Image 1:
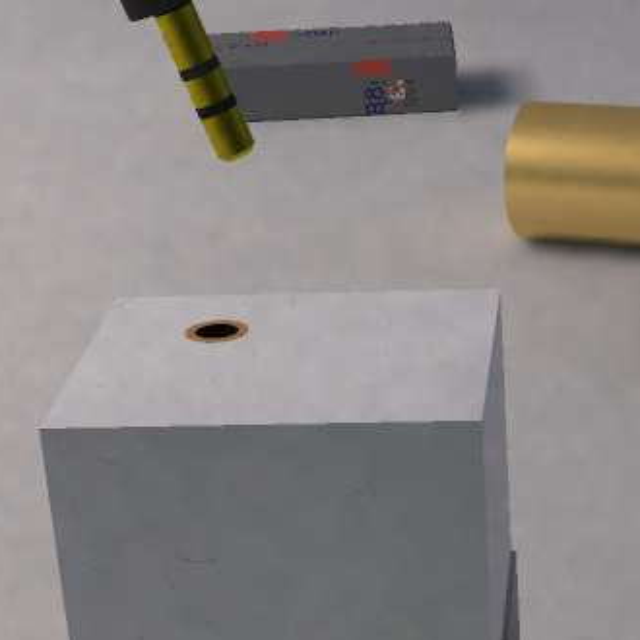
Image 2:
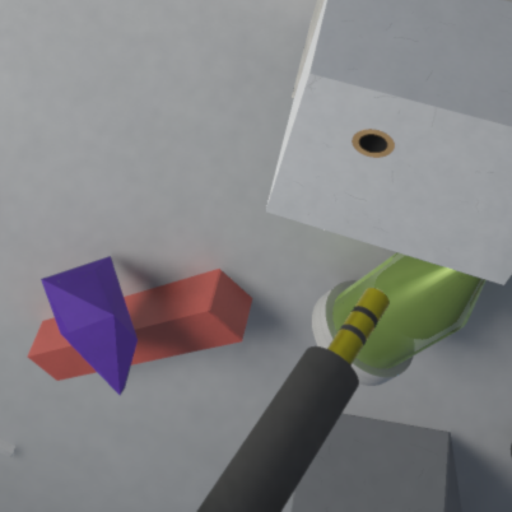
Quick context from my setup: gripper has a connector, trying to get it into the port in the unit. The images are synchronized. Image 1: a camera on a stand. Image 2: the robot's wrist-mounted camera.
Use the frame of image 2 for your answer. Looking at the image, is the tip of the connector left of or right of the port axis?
Right
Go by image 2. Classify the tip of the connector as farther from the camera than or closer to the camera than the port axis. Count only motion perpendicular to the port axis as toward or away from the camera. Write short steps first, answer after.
Image 2: tip at (378, 295), port at (373, 143)
Image 1: tip at (238, 155), port at (216, 331)
Let g be the gap along the axis, d the offset away from image 2's camera, and s the offset to the right in image 2
s ≈ 3.6 mm
In image 2 it looks 20.5 mm out along the axis: 0.72 g + 0.69 d - 0.01 s = 20.5
In image 1 it looks 14.9 mm out along the axis: 0.94 g - 0.34 d - 0.01 s = 14.9
Solving: g = 19.4 mm, d = 9.6 mm
So: Farther
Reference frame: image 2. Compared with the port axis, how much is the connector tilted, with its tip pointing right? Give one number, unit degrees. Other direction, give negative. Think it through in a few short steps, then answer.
Tip at (378, 295)
30 mm back along its center line: (268, 465)
If it were straight, that would be at (351, 511)
The difference has a component of 89.1 px left
At about 9.22 px/mm, that's 89.1 / 9.22 = 9.7 mm
Its rear end leans asin(9.7 / 30) = 19° that way, so its tip points right
So: +19
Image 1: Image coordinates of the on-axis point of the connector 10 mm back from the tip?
(190, 47)
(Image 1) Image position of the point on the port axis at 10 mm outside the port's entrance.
(206, 228)
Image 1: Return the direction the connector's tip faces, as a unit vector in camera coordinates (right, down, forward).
[0.37, 0.84, 0.40]
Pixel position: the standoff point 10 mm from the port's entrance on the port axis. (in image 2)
(365, 194)
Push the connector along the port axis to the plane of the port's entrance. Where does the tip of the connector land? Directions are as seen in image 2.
(392, 190)
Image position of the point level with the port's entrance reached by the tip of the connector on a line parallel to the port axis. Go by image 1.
(258, 364)
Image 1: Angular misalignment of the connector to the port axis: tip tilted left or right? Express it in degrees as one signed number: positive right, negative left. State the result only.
+19
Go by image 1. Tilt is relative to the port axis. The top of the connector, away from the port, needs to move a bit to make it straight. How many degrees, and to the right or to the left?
19° to the right
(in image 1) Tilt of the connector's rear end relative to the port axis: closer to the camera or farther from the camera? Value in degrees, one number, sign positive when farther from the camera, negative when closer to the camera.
+3
